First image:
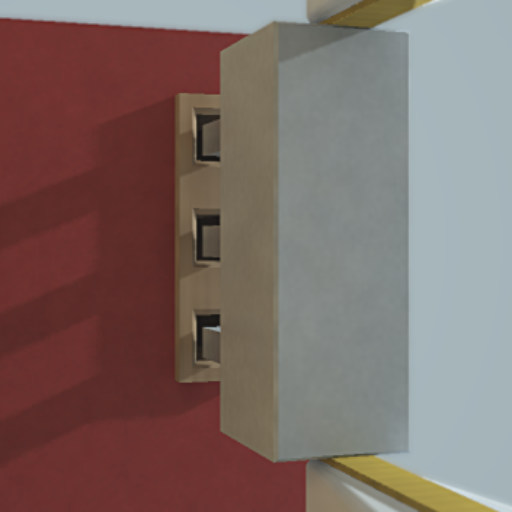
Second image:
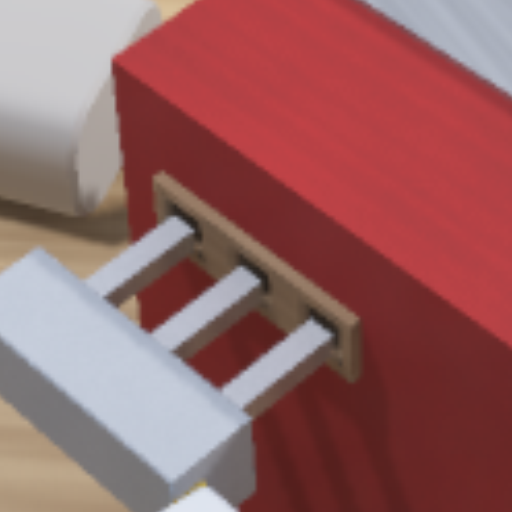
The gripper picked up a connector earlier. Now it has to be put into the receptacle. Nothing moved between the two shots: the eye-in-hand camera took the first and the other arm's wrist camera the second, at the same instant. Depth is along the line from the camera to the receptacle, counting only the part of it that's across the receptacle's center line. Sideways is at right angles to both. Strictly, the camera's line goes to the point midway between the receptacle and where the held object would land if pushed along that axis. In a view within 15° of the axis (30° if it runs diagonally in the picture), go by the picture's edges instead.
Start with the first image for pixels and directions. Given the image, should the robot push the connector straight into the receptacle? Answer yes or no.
Yes. It's lined up and straight, so guide it straight in.

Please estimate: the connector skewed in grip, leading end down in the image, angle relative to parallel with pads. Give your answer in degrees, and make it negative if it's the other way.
0
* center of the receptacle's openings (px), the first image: (220, 237)
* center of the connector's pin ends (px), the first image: (217, 241)
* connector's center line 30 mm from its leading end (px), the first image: (345, 241)
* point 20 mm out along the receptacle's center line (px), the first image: (296, 237)
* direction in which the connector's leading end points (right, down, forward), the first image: [-0.25, 0.00, 0.97]
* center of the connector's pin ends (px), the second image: (251, 283)
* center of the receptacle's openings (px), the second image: (249, 278)
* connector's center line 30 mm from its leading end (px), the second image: (66, 425)
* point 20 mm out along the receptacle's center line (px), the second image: (128, 371)
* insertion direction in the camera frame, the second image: [0.74, -0.47, 0.47]
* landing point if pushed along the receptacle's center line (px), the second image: (252, 283)
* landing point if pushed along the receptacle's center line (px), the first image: (216, 241)
